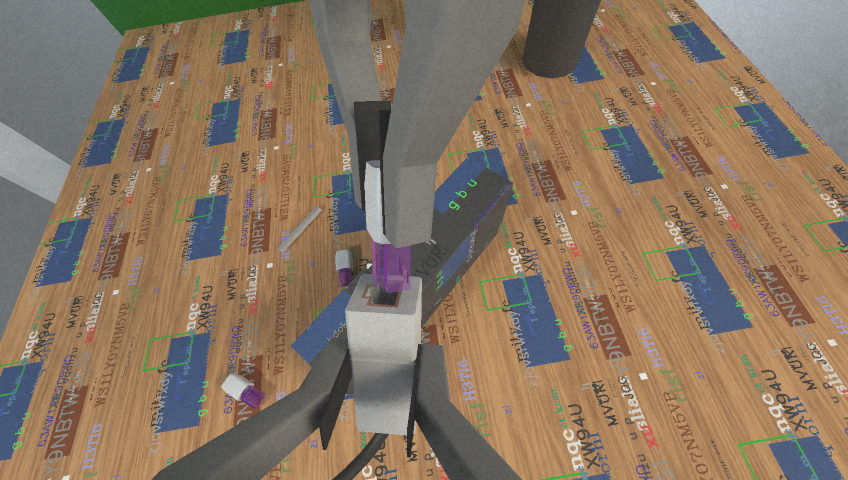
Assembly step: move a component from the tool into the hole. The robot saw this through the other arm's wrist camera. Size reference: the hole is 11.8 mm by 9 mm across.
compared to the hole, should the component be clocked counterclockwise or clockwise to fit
clockwise
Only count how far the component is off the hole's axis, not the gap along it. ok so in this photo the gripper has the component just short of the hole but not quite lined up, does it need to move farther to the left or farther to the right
farther to the left
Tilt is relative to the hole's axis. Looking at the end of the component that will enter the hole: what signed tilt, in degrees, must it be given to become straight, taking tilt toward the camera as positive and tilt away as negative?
-4°
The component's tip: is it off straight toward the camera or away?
Toward, by 4°.
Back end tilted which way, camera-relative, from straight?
Away from the camera.
